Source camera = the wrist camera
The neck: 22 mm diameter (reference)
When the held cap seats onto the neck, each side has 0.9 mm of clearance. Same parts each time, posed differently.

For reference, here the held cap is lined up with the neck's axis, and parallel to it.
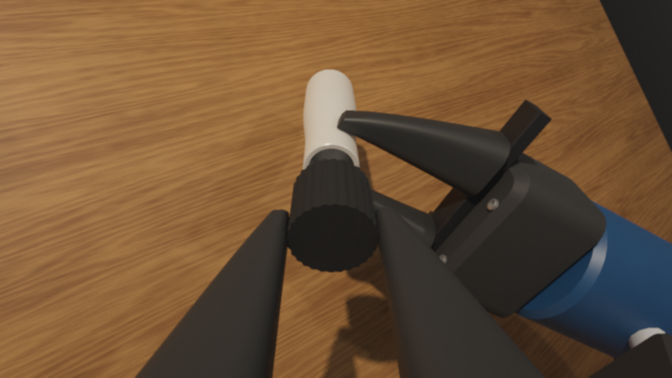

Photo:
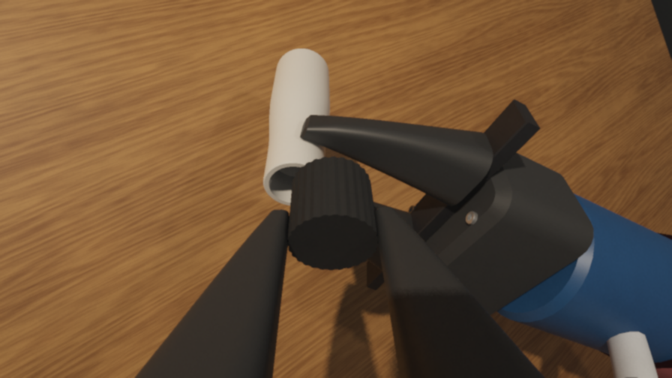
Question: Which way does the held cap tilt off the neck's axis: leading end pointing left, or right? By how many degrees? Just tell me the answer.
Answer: 0 degrees
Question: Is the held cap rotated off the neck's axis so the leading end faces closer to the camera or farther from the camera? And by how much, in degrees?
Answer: 0 degrees
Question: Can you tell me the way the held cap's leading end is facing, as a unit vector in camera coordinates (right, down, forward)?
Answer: [-0.03, -0.69, 0.72]
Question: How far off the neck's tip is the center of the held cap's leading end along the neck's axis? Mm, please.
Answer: 2.0 mm

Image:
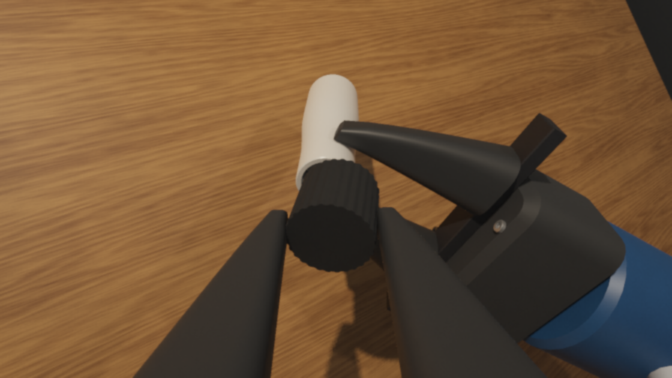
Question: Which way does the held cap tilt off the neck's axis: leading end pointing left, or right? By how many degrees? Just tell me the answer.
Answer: 7 degrees right
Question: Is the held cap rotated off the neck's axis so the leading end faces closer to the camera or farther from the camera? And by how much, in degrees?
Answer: 1 degree closer
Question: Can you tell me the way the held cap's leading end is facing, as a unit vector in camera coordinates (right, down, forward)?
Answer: [0.14, -0.56, 0.82]
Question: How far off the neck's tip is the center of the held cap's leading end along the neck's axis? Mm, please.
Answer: 5.1 mm

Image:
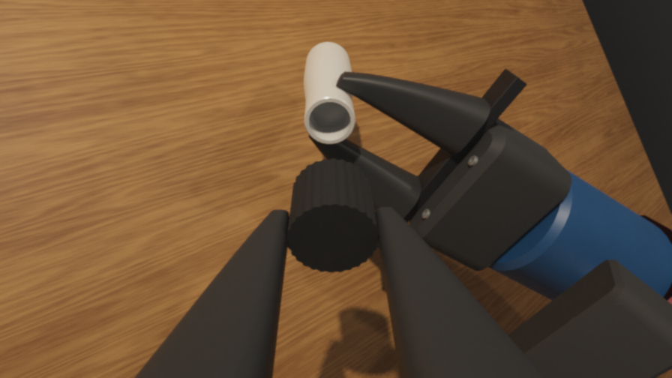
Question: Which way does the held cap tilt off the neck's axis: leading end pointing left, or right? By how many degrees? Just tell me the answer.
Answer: 0 degrees
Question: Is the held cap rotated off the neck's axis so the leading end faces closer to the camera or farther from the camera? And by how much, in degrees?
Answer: 0 degrees
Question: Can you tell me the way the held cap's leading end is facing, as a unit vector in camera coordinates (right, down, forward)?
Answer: [-0.03, -0.56, 0.83]
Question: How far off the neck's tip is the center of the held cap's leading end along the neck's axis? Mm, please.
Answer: 39.6 mm

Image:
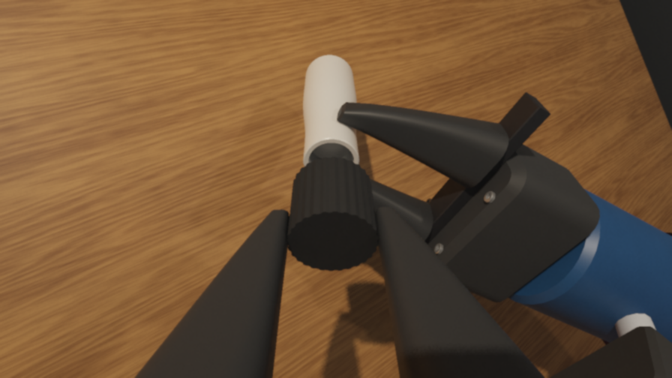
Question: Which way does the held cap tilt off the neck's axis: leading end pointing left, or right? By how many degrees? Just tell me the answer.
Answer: 0 degrees
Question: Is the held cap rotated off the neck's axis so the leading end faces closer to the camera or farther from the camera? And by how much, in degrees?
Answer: 3 degrees closer
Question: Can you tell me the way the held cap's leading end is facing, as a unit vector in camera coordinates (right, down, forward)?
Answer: [-0.02, -0.65, 0.76]
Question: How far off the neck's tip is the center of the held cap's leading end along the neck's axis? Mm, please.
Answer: 18.6 mm
